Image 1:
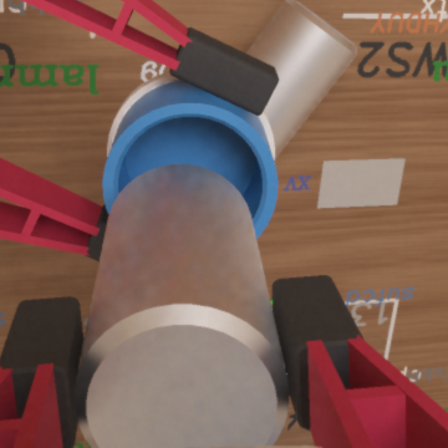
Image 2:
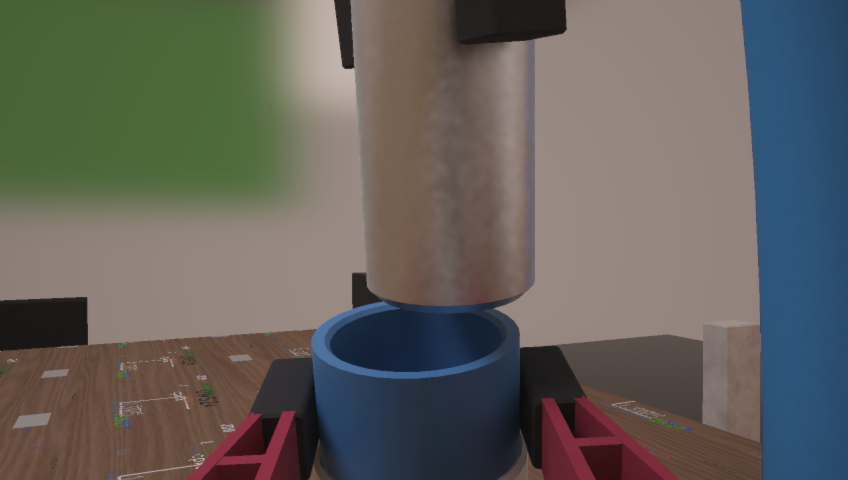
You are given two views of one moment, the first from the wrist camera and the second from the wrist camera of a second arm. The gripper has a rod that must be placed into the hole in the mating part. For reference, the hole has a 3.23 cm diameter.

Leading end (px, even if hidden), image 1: [179, 229]
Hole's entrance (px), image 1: [190, 187]
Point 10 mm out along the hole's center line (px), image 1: [189, 204]
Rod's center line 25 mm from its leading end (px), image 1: [180, 283]
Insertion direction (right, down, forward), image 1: [0.01, -0.30, 0.95]
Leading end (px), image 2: [450, 289]
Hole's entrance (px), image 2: [415, 332]
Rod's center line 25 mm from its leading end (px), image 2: [446, 155]
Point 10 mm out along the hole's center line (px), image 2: [413, 281]
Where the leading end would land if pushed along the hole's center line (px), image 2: [451, 328]
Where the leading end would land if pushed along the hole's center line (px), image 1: [180, 215]
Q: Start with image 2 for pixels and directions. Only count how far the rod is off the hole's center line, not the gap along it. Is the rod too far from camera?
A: Yes
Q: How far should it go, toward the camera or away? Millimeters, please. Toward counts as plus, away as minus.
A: +1.1 mm
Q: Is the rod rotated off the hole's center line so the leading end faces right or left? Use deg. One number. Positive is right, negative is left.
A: 0
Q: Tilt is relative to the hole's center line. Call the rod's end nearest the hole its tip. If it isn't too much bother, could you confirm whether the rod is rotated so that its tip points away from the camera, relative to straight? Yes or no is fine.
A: No
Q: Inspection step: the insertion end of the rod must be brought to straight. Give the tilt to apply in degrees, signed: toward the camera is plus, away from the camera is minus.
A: -2°
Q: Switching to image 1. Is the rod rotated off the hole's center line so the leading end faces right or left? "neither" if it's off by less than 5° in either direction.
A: neither
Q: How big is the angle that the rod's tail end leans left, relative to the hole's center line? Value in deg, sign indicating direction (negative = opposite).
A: -1
